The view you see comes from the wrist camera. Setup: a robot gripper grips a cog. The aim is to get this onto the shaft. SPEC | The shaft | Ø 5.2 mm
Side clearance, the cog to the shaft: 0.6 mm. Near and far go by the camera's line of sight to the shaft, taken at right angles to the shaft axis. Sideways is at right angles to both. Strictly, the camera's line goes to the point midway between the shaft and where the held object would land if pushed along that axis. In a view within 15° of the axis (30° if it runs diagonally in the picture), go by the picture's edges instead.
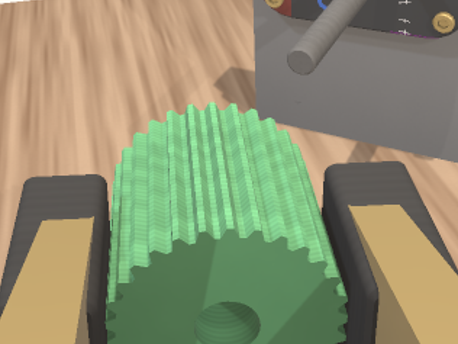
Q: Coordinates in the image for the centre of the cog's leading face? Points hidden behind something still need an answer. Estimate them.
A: (210, 185)

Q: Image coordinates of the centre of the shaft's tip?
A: (300, 62)

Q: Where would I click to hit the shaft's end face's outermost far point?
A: (293, 70)

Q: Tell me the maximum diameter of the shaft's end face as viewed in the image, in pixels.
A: 26

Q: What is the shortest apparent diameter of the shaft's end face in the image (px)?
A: 21

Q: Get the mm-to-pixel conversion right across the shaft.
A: 6.0

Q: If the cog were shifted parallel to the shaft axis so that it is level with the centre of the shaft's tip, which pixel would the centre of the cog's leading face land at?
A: (318, 48)

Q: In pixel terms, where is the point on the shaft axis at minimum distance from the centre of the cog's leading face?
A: (188, 200)

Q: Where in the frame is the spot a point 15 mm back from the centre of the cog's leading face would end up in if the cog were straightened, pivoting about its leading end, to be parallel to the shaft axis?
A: (148, 264)

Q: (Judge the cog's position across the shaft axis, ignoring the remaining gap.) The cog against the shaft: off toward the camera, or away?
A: toward the camera

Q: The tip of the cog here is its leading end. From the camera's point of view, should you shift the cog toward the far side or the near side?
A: The far side

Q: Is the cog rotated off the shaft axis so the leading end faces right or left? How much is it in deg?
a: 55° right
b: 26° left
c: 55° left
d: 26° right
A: b

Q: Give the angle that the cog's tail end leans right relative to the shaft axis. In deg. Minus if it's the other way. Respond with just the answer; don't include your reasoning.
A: 26

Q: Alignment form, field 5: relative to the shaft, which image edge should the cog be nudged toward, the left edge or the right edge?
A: Left edge
